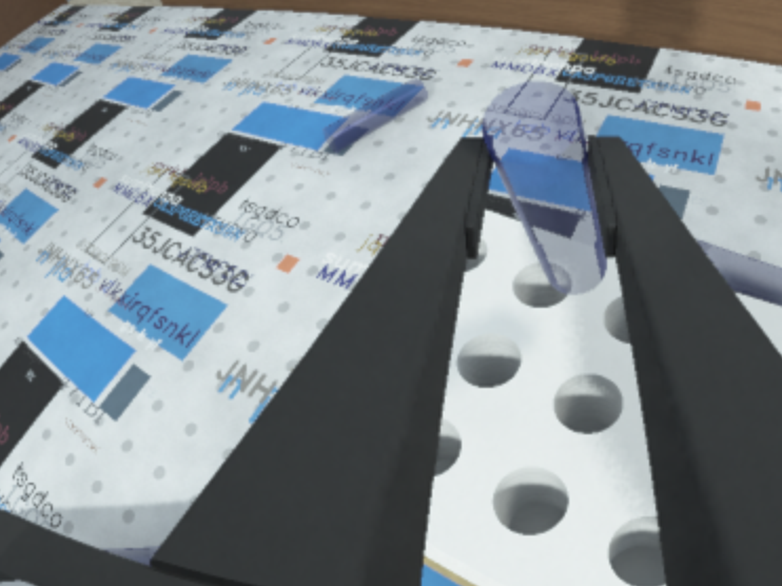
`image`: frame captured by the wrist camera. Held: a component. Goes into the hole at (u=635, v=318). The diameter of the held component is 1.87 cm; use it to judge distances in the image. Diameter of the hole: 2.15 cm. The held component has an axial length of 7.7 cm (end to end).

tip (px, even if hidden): (575, 265)
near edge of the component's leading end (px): (575, 292)
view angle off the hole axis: 35.9 degrees
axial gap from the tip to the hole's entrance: 0.0319 m
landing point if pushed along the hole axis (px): (579, 327)
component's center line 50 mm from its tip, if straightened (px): (567, 129)
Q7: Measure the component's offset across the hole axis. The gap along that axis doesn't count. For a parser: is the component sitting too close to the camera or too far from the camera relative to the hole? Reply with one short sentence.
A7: It is too close to the camera.
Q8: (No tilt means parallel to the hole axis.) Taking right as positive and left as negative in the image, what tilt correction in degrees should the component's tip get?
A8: -3.4°
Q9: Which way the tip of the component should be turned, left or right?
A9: It should be turned to the left.
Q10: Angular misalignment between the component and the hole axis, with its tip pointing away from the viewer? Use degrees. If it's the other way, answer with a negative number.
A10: 20.6
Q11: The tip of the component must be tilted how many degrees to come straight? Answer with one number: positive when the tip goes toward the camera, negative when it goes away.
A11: +20.6°
